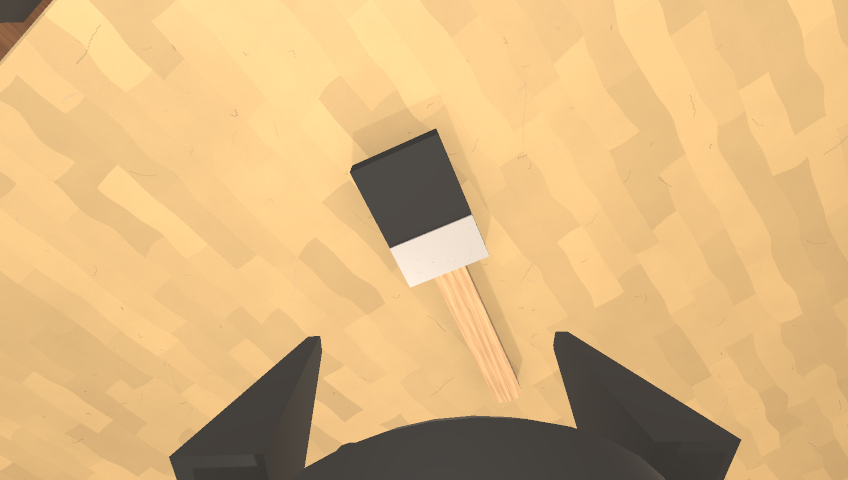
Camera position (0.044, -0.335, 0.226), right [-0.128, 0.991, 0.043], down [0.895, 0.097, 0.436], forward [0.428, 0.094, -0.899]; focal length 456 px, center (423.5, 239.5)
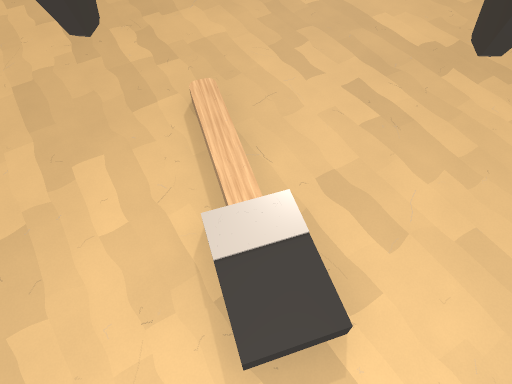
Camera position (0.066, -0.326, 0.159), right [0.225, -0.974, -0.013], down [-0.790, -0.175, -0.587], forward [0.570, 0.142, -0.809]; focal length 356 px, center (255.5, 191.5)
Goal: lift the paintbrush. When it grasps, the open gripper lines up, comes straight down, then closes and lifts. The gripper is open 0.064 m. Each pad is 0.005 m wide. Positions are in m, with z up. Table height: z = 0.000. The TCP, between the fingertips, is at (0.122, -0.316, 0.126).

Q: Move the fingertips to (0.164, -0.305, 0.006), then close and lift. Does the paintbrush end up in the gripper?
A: Yes.

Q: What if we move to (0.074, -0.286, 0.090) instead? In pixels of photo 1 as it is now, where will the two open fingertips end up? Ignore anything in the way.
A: (448, 150) and (654, 149)

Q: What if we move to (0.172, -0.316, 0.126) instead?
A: (316, 470) and (515, 464)

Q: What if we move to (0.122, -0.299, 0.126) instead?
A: (384, 348) and (613, 343)

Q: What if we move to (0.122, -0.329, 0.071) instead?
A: (310, 247) and (479, 245)
